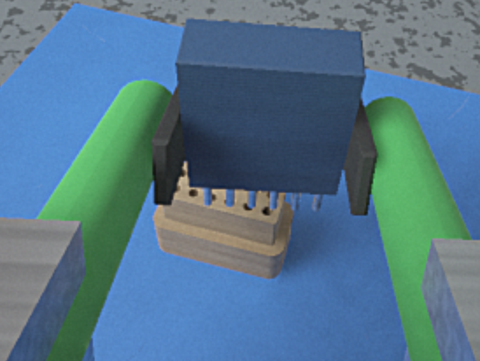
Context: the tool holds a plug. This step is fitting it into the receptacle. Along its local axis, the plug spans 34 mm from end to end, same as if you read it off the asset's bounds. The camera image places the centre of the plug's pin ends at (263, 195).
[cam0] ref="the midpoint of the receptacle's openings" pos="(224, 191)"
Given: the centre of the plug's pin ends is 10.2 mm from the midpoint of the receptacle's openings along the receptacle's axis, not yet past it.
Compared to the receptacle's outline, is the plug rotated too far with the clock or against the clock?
against
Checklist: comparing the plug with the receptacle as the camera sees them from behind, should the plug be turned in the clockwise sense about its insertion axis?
Yes
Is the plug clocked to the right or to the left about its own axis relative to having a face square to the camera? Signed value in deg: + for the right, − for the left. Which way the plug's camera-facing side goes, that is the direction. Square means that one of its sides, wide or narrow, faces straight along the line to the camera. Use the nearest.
0
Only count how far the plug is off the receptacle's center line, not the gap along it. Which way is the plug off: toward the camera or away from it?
Toward the camera, 7 mm.
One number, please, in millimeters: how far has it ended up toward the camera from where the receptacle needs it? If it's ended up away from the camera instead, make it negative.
+7 mm
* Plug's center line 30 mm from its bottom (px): (272, 66)
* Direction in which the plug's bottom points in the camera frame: [-0.10, 0.70, 0.71]
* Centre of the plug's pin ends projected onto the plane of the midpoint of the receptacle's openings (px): (261, 226)
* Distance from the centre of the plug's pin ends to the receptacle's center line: 10 mm
